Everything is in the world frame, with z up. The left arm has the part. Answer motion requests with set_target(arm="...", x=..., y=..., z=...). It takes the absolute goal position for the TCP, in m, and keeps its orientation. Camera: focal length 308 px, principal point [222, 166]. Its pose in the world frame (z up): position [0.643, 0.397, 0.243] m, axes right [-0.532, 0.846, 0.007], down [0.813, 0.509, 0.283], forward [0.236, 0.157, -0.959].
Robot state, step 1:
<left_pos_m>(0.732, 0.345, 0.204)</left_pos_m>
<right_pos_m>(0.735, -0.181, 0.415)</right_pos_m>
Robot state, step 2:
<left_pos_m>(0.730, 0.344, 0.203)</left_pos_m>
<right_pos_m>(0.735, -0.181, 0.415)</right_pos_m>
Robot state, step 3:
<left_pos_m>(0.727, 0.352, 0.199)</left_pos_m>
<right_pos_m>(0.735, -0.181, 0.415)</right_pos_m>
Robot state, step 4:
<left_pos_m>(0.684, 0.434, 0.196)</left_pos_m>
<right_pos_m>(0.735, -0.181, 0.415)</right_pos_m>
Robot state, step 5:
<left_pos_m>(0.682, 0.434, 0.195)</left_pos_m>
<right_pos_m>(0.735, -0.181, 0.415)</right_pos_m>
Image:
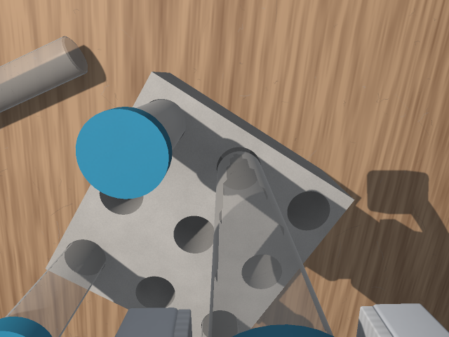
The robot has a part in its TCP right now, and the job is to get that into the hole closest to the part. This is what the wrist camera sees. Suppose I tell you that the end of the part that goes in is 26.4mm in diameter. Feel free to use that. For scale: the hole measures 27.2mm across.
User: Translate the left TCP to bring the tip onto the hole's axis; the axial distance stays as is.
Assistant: set_target(arm="left", x=0.682, y=0.434, z=0.195)
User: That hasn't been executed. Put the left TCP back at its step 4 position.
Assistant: set_target(arm="left", x=0.684, y=0.434, z=0.196)
